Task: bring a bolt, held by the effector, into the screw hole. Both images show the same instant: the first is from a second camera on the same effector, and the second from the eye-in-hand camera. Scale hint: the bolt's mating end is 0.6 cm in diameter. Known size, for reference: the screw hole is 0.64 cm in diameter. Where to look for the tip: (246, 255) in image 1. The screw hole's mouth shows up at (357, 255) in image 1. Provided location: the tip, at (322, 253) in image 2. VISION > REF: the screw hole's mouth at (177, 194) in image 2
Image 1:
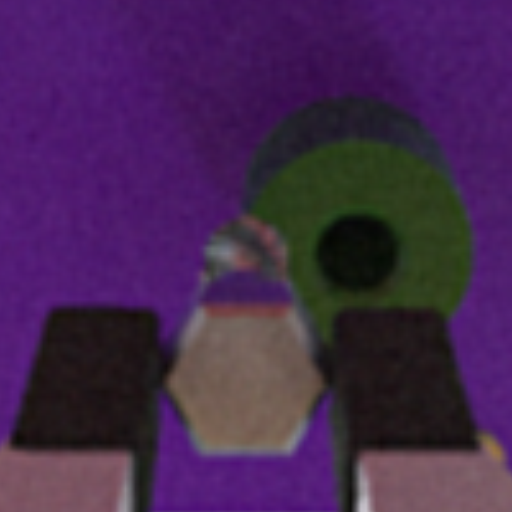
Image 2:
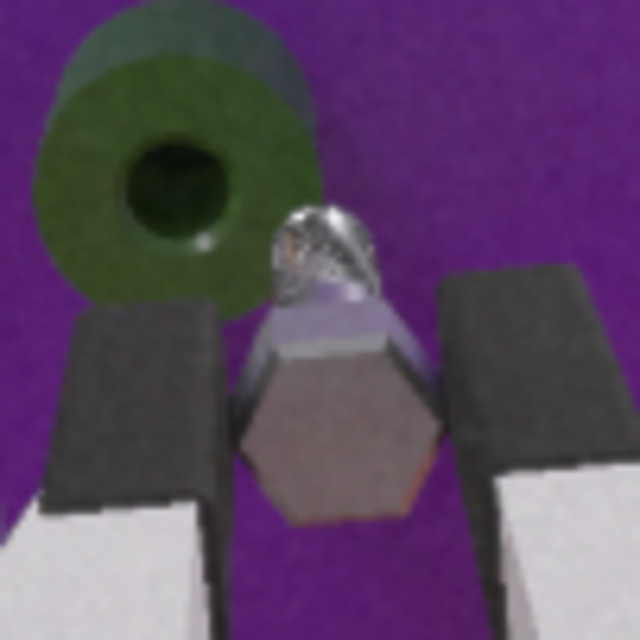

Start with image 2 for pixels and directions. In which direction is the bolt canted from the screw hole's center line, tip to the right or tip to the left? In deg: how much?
0 degrees
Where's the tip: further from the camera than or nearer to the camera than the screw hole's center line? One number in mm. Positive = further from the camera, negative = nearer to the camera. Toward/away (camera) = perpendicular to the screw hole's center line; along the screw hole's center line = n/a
+1.3
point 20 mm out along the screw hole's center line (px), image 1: (371, 336)
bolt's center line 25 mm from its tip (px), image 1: (245, 367)
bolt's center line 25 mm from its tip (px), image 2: (338, 411)
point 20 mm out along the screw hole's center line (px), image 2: (167, 300)
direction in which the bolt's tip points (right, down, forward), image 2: [0.00, -0.28, 0.96]
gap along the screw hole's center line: 7.9 mm
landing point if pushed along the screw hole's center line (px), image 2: (318, 214)
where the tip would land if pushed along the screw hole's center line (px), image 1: (246, 227)
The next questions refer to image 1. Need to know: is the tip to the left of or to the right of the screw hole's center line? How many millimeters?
left, 8.2 mm
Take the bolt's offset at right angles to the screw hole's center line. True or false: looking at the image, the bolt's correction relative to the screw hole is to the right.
True
